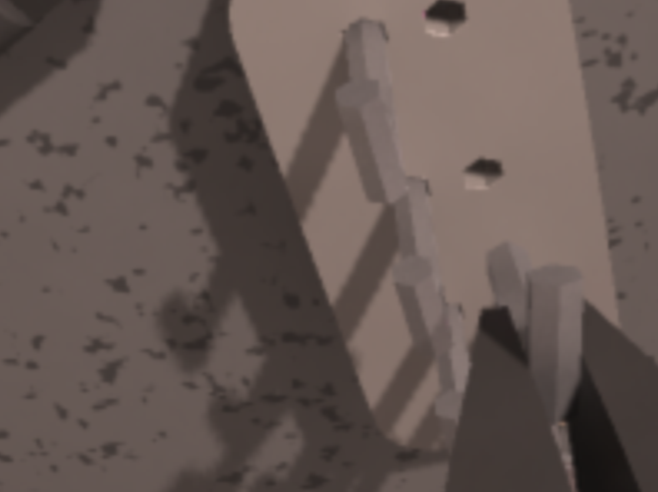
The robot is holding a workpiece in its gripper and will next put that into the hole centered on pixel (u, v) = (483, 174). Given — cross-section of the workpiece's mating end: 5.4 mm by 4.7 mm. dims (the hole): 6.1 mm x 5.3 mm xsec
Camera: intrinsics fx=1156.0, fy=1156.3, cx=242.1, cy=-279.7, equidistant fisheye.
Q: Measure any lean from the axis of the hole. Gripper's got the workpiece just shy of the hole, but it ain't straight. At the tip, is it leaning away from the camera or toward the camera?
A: Away
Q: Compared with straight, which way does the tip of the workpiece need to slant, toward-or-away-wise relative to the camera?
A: Toward the camera
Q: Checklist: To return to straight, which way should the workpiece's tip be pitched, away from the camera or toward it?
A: The tip should be pitched 24° toward the camera.
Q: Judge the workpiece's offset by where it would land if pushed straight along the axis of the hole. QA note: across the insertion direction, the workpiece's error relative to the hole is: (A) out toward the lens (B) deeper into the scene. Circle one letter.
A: A
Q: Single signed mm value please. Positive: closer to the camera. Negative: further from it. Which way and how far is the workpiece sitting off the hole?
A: 10.2
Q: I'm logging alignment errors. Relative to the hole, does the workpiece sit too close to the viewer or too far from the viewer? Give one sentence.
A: It sits too close to the viewer.
